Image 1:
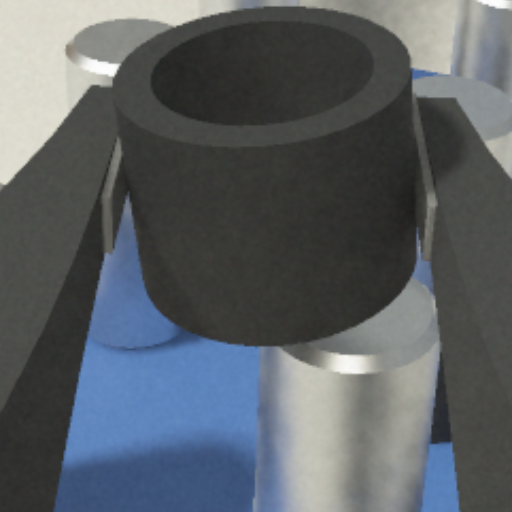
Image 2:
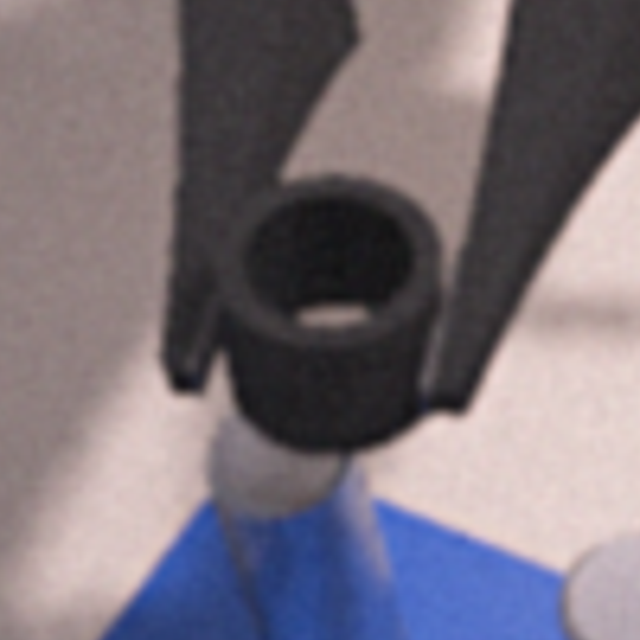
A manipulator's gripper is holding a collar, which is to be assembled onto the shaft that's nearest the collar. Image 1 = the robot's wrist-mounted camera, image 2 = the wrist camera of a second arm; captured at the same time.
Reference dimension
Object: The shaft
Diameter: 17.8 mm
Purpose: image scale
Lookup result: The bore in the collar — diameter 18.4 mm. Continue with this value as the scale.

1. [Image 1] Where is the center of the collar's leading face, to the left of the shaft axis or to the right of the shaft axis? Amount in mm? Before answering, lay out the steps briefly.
Leading end at (281, 257), shaft at (353, 303)
Gap along the axis ≈ 8.6 mm
Pushed straight on, it lands at (277, 334)
Its miss has a component of 73.6 px to the left
Scale that way ≈ 10.54 px/mm
Offset = 73.6 / 10.54 = 7.0 mm
So: left, 7.0 mm
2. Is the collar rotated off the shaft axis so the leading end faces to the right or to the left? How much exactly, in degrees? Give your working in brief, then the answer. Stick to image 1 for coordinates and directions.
Leading end at (281, 257)
10 mm back along its center line: (271, 162)
If it were straight, that would be at (285, 160)
The difference has a component of 13.0 px to the left
At about 11.66 px/mm, that's 13.0 / 11.66 = 1.1 mm
Its top leans asin(1.1 / 10) = 6° that way, so its leading end points to the right
So: right, 6°
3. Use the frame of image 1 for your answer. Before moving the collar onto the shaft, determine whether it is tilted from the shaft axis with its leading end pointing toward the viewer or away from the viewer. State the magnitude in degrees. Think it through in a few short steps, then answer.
If it were straight, the collar would be seen about 55° from end-on
It's seen about 54° from end-on
Its top leans 55 - 54 = 1° toward the viewer, so its leading end points away from the viewer
So: away, 1°
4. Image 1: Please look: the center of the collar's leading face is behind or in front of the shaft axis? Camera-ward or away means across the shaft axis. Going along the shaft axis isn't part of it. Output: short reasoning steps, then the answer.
Image 1: leading end at (281, 257), shaft at (353, 303)
Image 2: leading end at (336, 371), shaft at (277, 448)
Let g be the gap along the axis, d the offset away from image 1's camera, and s the offset to the right in image 1
s ≈ -7.0 mm
In image 1 it looks 3.6 mm out along the axis: 0.8 g + 0.6 d + 0.02 s = 3.6
In image 2 it looks 6.2 mm out along the axis: 0.62 g - 0.68 d + 0.39 s = 6.2
Solving: g = 8.6 mm, d = -5.3 mm
So: in front
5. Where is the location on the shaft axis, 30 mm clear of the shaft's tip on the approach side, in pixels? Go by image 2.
(226, 276)
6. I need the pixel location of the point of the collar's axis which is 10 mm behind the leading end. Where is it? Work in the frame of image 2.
(332, 313)
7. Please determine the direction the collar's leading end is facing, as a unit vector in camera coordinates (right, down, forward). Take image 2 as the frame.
[-0.01, 0.69, 0.73]
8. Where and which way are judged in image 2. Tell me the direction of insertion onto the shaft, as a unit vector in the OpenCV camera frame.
[0.11, 0.68, 0.73]
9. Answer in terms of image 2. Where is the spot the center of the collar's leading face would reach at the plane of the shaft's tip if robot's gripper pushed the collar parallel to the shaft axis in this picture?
(348, 418)
